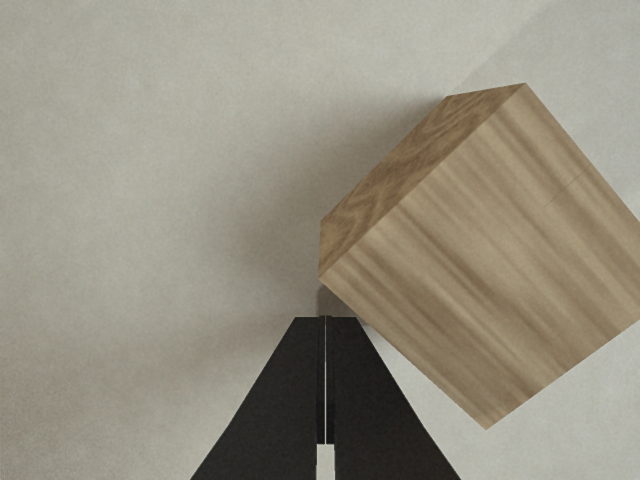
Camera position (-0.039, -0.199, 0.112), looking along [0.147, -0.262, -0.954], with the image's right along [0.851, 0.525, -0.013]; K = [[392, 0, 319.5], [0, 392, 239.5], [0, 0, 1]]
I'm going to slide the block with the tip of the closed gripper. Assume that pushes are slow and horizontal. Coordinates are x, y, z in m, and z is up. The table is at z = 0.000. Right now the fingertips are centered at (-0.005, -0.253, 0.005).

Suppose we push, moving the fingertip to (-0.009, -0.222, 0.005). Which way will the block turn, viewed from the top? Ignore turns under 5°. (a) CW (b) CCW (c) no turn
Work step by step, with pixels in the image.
The push goes from (325, 331) to (369, 244).
In the image, it goes mostly up.
The center of mass is at (464, 245). Projected to the push's height, it's at (443, 226).
The push's line passes left of the center of mass.
Pushing up, left of the center of mass, turns it clockwise.
Answer: a

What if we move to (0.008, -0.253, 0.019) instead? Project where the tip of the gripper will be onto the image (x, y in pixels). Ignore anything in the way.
(367, 382)

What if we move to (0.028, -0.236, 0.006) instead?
(448, 342)
